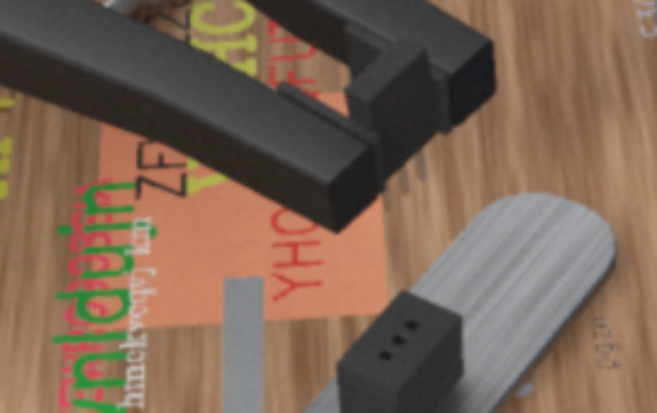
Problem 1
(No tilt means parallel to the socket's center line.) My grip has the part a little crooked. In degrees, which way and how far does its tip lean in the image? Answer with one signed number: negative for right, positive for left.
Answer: -4°

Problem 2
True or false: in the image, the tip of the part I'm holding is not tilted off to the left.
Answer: True

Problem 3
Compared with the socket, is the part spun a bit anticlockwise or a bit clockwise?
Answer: clockwise

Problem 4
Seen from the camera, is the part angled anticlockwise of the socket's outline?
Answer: No

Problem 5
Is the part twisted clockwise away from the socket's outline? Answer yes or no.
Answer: Yes

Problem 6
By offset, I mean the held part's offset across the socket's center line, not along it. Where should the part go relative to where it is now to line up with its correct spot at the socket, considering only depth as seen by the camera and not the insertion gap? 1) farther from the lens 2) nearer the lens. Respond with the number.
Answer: 2

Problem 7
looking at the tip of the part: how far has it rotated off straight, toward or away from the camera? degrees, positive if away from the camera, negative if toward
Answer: +5°

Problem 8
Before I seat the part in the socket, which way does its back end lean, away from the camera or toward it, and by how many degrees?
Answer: Toward the camera, by 5 degrees.

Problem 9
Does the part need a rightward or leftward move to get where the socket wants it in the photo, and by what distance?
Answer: Leftward, 1.9 mm

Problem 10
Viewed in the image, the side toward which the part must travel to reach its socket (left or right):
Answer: Left

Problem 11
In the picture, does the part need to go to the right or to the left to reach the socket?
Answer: It needs to go to the left.
